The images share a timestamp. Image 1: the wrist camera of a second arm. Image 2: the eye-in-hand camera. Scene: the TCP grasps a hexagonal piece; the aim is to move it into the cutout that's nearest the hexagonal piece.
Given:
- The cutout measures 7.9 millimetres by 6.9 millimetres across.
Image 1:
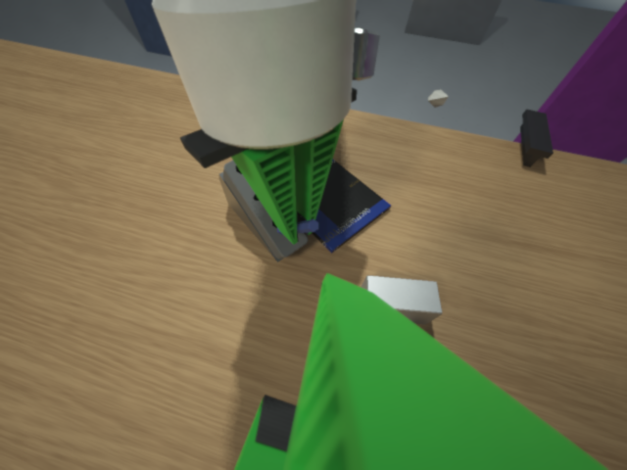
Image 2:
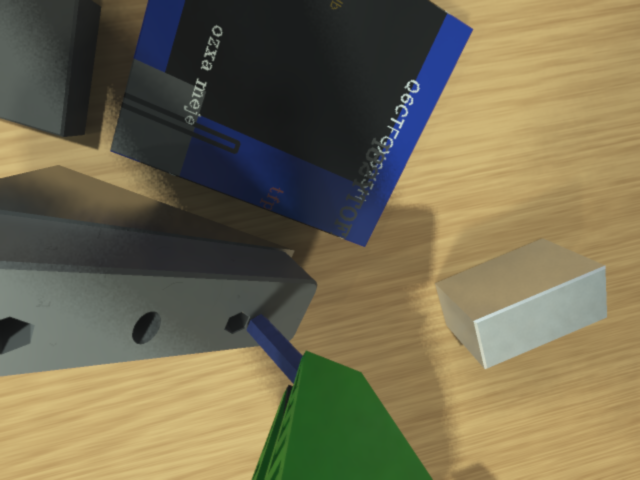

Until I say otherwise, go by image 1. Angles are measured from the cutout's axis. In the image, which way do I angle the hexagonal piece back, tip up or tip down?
Tip down
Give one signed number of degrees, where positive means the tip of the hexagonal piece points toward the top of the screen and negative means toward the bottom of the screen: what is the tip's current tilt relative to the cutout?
6
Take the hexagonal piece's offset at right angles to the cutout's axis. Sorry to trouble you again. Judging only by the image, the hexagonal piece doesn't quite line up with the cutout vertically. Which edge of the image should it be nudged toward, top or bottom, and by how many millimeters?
Top, 5.4 mm
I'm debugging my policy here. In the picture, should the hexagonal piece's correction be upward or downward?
Upward
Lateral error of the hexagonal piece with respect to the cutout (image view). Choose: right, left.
Right
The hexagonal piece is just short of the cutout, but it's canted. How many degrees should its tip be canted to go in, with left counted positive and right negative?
-5°
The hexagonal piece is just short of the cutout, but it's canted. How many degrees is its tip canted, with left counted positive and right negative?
+5°
